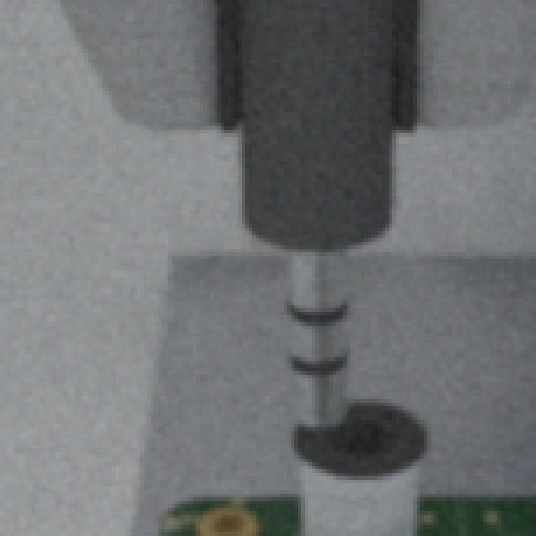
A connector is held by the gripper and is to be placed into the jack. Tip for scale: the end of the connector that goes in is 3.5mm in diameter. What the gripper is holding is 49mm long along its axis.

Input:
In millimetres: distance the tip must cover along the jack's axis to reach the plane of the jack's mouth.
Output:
3 mm
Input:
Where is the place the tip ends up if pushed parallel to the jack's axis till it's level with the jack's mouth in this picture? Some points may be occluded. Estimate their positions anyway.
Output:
(318, 455)
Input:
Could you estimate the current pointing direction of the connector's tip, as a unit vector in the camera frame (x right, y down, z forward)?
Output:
[-0.01, 0.75, 0.66]
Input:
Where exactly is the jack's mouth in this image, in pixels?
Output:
(360, 439)
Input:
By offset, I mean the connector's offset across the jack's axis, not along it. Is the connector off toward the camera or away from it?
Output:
toward
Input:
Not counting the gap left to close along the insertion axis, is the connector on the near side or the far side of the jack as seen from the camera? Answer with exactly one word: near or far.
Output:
near
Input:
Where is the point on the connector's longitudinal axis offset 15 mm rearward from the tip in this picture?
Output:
(317, 200)
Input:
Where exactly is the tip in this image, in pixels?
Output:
(318, 417)
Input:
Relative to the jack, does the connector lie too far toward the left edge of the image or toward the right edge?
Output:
It lies too far toward the left edge.
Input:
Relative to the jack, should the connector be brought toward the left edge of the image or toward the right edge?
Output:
It should be brought toward the right edge.
